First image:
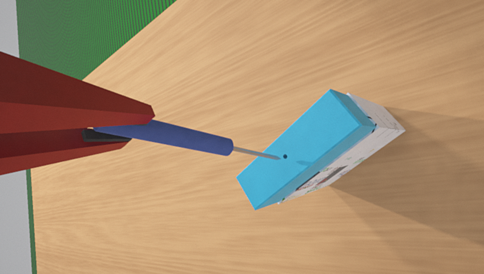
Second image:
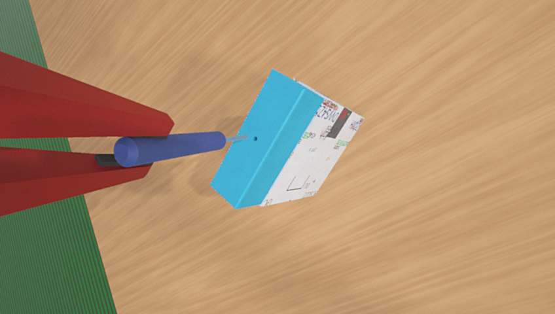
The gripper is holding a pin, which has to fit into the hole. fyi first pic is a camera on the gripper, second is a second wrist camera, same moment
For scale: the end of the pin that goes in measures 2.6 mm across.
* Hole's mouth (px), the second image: [255, 138]
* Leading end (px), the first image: [280, 158]
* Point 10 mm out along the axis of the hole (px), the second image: [246, 137]
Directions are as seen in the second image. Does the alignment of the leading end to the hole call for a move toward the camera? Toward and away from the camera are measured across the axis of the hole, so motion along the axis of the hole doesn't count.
Yes
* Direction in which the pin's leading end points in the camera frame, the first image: [0.74, 0.20, 0.64]
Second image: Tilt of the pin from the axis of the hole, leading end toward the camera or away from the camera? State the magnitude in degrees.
Away, 14°
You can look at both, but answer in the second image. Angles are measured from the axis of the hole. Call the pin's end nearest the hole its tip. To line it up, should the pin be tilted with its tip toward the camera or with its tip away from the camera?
Tilt it 14° with its tip toward the camera.
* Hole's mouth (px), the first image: [285, 156]
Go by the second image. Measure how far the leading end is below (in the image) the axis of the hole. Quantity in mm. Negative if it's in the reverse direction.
-0.7
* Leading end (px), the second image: [248, 136]
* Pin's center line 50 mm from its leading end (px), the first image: [213, 144]
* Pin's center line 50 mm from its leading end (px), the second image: [208, 141]
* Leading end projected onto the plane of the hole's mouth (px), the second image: [253, 137]
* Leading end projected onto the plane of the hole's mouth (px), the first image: [286, 158]
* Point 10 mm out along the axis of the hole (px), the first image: [276, 157]
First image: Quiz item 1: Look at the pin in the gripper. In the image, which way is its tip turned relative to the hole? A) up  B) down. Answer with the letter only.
B
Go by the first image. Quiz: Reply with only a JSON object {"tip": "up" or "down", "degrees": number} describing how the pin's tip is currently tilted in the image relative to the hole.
{"tip": "down", "degrees": 13}
